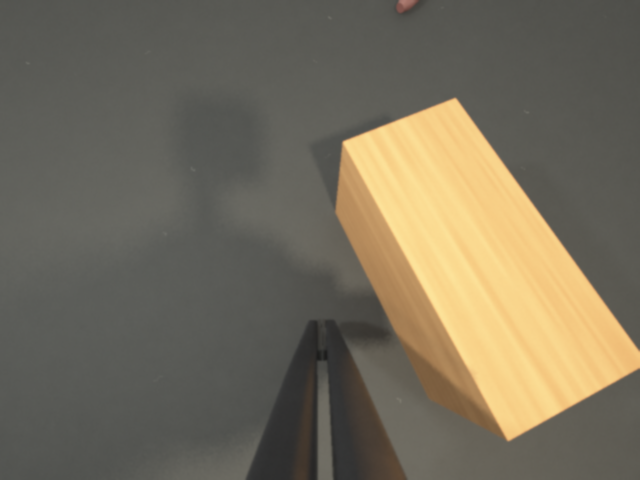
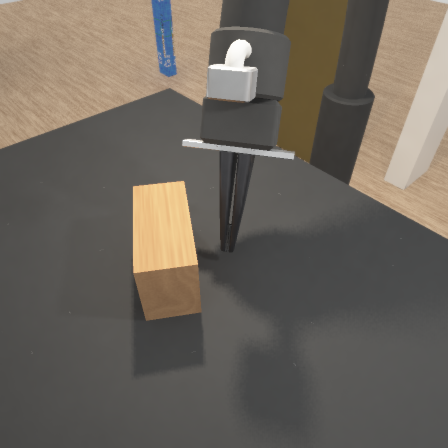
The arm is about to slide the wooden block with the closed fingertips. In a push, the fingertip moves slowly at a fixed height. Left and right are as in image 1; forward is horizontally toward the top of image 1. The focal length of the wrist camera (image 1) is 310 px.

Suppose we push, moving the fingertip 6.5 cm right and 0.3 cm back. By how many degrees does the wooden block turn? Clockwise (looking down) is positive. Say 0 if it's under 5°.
-25

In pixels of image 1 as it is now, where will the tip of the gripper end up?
[450, 330]

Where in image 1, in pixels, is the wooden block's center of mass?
[440, 263]
